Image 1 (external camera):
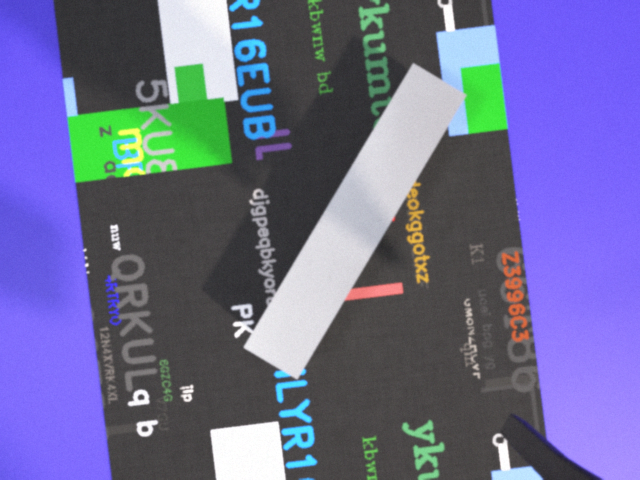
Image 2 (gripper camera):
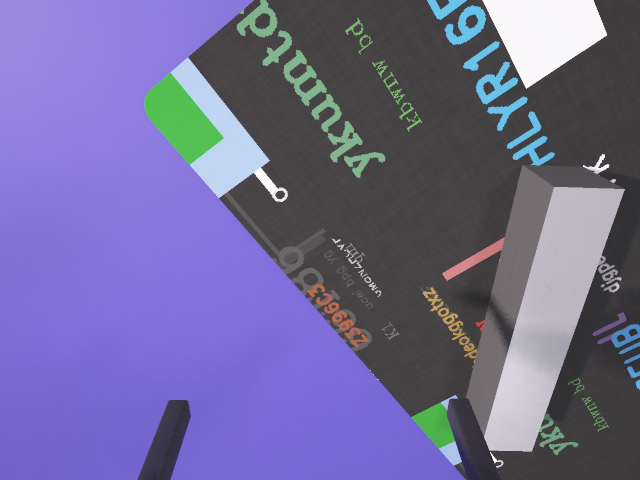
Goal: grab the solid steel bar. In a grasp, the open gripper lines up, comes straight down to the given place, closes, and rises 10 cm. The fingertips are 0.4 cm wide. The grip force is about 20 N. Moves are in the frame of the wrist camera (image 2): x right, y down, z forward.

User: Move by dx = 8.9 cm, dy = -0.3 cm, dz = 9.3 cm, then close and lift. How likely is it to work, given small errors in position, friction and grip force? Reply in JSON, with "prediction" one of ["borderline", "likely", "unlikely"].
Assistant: {"prediction": "likely"}

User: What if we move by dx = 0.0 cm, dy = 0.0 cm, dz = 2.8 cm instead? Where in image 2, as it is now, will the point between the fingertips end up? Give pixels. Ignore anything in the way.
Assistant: (318, 377)

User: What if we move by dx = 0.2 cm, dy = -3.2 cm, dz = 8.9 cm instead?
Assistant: (323, 273)

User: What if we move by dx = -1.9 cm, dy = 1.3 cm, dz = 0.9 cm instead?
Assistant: (257, 438)

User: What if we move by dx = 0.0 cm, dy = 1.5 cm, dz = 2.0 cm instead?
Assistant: (318, 431)

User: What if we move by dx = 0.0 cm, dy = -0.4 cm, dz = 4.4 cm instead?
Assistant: (319, 355)

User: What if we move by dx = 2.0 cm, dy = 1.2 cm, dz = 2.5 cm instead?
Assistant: (377, 415)
